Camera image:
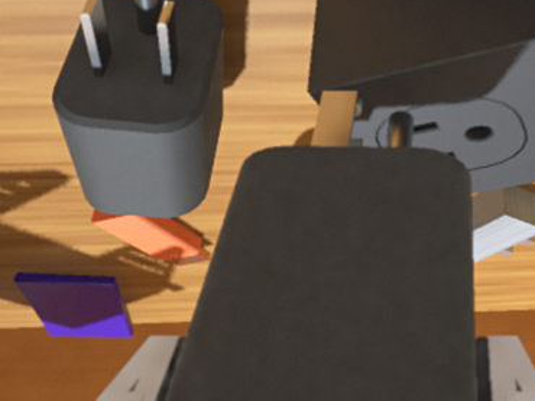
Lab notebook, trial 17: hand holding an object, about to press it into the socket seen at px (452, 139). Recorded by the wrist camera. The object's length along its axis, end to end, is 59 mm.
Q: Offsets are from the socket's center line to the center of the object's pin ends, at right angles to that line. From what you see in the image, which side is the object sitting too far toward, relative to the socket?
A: The left
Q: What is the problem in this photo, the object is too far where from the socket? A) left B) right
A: A
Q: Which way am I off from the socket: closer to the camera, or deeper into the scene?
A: Closer to the camera.
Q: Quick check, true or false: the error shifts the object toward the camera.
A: True
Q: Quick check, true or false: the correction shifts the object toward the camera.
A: False
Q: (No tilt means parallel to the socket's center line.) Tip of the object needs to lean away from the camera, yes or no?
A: No
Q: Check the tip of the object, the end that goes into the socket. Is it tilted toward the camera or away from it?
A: Away from it
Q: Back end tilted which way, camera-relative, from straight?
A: Toward the camera.
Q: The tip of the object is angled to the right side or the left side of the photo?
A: It is angled to the right side.
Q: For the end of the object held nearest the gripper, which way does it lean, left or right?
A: left
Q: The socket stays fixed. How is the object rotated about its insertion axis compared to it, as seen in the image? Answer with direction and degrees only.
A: clockwise 17.7 degrees
